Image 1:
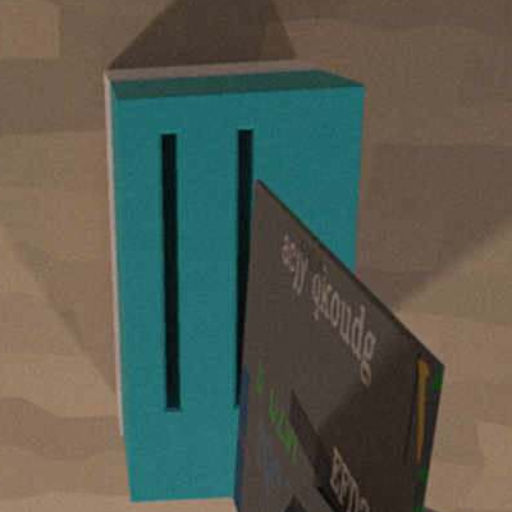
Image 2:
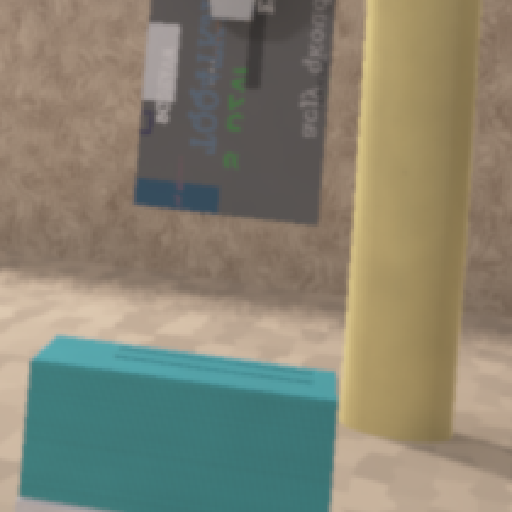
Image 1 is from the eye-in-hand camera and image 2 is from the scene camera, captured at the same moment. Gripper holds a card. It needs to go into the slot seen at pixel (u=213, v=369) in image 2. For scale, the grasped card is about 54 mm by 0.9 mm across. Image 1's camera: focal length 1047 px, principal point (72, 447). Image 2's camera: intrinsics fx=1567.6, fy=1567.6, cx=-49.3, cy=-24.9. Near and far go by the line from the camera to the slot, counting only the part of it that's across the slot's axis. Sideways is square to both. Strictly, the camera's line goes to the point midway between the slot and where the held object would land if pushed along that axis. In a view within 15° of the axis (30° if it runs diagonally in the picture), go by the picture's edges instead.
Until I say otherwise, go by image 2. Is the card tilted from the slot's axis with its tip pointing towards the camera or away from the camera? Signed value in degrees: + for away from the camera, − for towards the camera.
0
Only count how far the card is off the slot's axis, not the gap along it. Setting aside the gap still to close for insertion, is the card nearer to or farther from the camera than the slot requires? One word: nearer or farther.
farther
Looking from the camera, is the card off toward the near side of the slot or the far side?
Far side
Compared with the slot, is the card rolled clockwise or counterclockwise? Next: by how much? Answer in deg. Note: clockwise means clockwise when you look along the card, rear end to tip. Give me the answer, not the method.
Clockwise, 3 degrees
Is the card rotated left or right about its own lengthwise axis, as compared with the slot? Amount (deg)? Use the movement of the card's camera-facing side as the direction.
Left, 3 degrees
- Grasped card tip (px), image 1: (245, 349)
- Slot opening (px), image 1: (244, 275)
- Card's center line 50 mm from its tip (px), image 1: (310, 482)
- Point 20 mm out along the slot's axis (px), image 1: (261, 302)
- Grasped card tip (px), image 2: (224, 215)
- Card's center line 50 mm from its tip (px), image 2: (238, 45)
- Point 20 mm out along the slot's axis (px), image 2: (218, 299)
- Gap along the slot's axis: 43.8 mm
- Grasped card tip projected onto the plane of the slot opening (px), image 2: (211, 365)
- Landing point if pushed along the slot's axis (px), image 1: (212, 280)
